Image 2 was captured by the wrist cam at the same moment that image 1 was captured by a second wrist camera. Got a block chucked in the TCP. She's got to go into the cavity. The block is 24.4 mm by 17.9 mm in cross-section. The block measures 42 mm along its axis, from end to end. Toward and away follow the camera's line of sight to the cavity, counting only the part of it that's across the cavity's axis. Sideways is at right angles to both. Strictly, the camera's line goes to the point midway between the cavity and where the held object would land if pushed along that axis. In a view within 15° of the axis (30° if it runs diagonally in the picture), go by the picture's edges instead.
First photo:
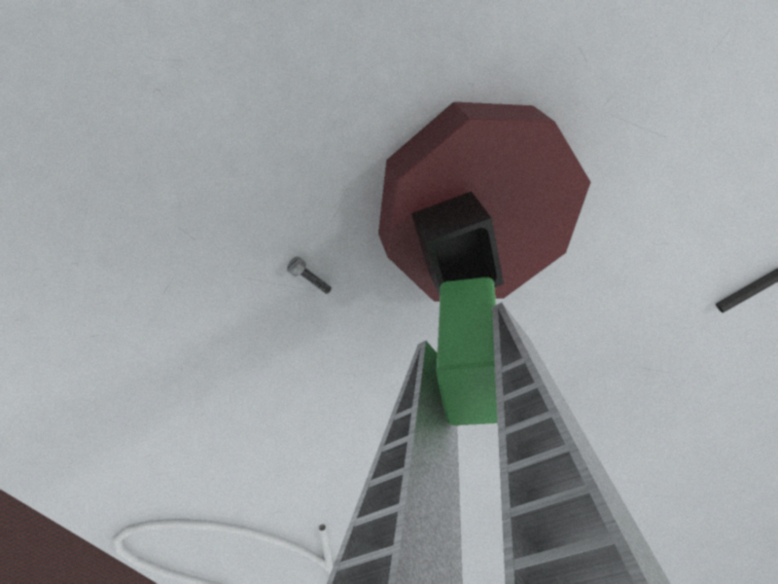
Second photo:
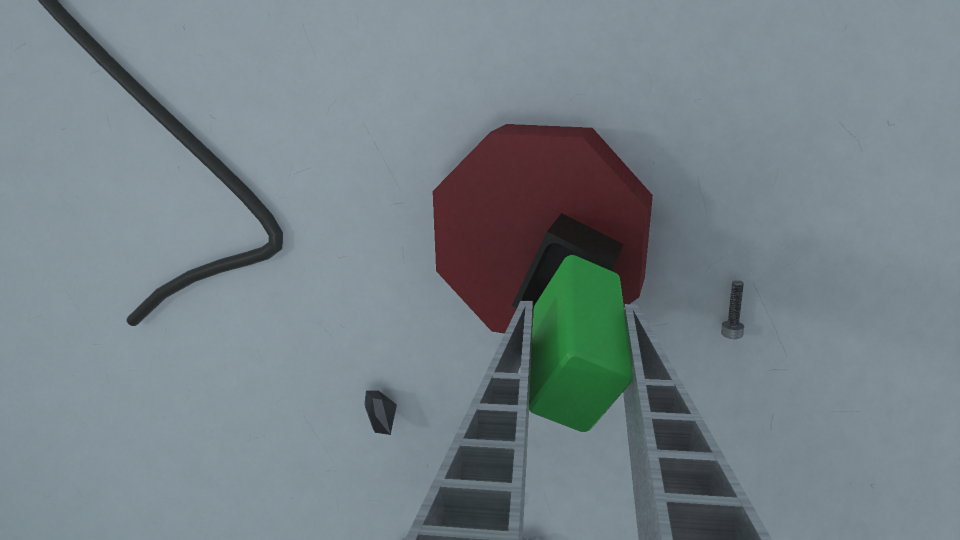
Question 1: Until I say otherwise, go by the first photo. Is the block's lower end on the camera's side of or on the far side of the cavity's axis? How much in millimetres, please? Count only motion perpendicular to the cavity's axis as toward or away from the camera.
6.2 mm to the far side

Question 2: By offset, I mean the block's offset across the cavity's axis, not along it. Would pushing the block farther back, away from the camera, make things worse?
Yes

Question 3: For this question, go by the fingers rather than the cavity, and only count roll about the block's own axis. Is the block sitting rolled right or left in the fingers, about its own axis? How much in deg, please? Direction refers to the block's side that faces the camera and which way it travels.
26° right

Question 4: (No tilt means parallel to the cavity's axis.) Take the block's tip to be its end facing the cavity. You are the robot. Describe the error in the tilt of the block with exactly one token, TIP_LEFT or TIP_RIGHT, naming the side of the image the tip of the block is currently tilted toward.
TIP_RIGHT

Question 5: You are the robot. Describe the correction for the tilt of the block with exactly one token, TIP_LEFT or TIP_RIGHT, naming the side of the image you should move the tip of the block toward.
TIP_LEFT

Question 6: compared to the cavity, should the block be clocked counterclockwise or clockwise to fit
counterclockwise

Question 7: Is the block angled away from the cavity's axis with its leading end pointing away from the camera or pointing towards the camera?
Away
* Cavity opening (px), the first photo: (467, 264)
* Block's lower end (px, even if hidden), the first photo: (470, 307)
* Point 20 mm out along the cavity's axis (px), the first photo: (487, 297)
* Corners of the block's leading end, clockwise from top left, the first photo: (442, 283), (490, 277), (496, 330), (451, 334)
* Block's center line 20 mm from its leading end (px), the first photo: (471, 345)
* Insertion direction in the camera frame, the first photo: [-0.21, -0.59, 0.78]
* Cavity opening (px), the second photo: (560, 286)
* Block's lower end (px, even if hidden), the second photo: (575, 292)
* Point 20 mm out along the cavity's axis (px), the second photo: (545, 312)
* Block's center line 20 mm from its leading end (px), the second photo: (577, 336)
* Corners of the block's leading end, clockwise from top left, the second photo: (569, 254), (618, 275), (581, 327), (535, 308)
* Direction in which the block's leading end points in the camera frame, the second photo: [0.10, -0.57, 0.81]
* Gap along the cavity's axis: 13.7 mm
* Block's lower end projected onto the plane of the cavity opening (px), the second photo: (584, 275)
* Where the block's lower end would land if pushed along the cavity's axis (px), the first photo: (457, 284)
